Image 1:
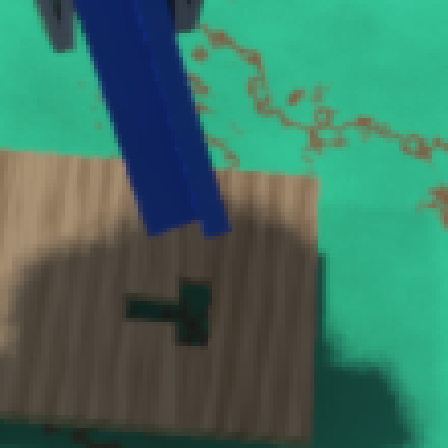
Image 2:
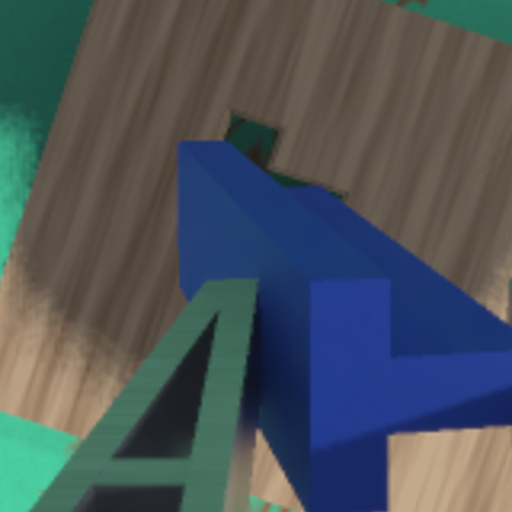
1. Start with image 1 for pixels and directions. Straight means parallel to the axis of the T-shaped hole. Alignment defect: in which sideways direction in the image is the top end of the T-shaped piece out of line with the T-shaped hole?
Left
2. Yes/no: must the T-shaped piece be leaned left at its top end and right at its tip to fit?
no
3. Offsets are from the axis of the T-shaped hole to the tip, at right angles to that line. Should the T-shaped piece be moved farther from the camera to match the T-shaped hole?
Yes
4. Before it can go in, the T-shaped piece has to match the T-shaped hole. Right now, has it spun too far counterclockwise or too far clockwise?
counterclockwise
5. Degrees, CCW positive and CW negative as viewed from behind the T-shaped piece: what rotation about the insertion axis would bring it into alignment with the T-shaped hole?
-19°
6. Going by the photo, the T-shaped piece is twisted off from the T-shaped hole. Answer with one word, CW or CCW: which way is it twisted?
CCW
